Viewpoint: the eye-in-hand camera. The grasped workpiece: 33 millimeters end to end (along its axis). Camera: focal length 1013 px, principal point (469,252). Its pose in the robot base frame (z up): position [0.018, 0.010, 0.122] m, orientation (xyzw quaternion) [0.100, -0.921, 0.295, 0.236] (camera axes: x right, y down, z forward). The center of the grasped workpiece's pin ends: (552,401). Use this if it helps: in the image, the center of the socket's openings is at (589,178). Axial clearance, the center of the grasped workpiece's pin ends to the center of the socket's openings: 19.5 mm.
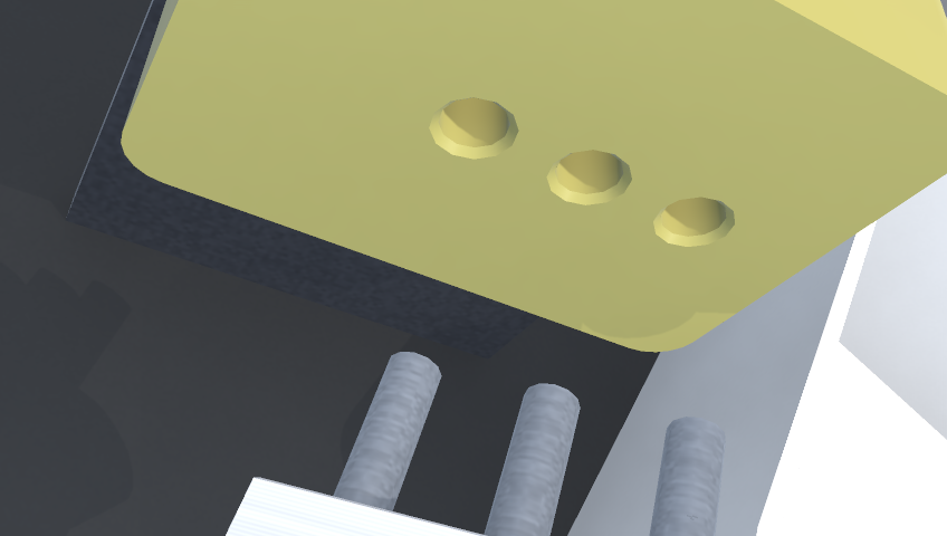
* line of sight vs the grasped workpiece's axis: 54.1°
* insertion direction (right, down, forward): [0.04, -0.81, 0.59]
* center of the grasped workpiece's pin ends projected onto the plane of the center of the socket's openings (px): (551,217)

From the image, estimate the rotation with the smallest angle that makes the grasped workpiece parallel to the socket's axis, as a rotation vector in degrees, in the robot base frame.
[-1, 0, 15]

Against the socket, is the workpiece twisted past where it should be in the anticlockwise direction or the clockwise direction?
anticlockwise

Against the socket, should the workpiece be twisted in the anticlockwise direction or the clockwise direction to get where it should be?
clockwise

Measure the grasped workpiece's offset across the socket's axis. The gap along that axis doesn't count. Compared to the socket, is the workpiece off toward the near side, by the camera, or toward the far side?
Toward the far side, 5.6 mm.

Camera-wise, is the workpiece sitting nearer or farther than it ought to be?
farther

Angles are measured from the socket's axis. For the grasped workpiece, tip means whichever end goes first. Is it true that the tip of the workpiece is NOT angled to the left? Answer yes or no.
yes

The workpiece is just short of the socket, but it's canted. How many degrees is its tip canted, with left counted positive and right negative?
-11.8°

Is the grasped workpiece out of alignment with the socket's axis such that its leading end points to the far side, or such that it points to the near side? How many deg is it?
far side, 9.3°

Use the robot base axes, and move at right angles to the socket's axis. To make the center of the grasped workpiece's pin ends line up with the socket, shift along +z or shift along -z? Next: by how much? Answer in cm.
+z, 0.67 cm

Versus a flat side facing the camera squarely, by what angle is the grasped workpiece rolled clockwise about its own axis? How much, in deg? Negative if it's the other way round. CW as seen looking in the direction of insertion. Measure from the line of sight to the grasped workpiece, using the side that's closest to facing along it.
-4.2

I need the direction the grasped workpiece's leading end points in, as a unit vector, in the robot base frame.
[-0.26, -0.97, -0.01]
